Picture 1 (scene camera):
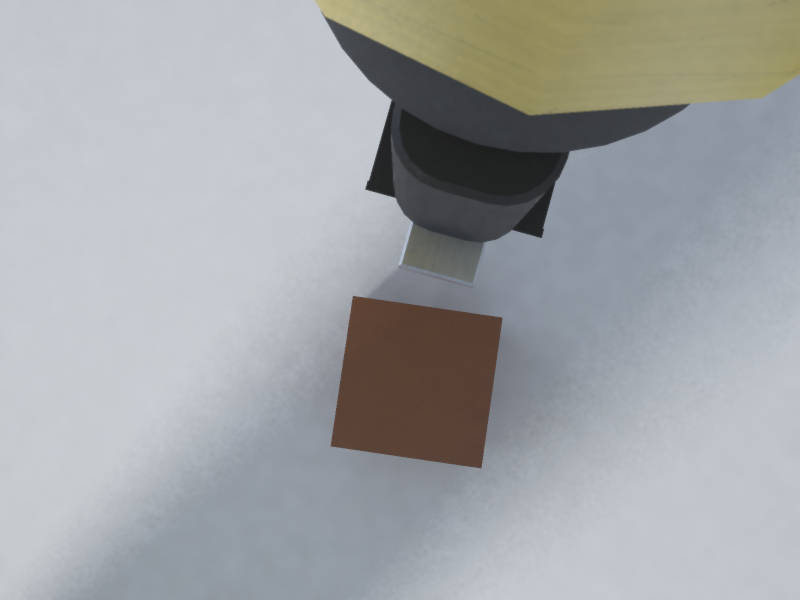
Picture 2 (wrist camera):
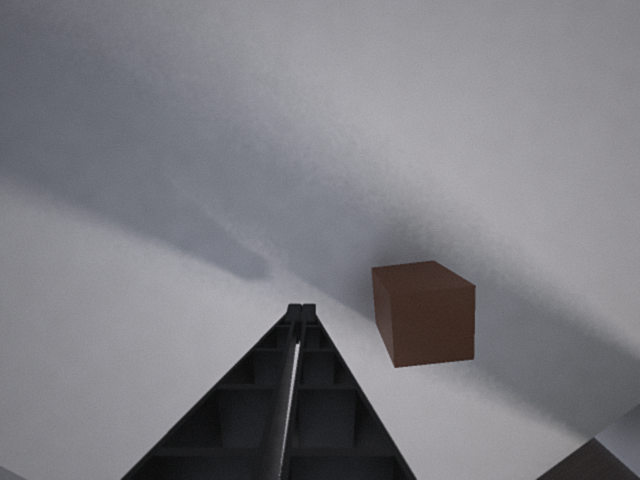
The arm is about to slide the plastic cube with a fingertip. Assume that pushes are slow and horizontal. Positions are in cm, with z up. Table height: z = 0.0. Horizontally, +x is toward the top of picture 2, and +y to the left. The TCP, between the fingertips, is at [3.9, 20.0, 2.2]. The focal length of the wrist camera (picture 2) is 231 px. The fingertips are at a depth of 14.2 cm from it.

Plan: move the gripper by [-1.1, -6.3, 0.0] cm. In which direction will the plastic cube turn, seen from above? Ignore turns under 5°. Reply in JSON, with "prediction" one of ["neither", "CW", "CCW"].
{"prediction": "CCW"}
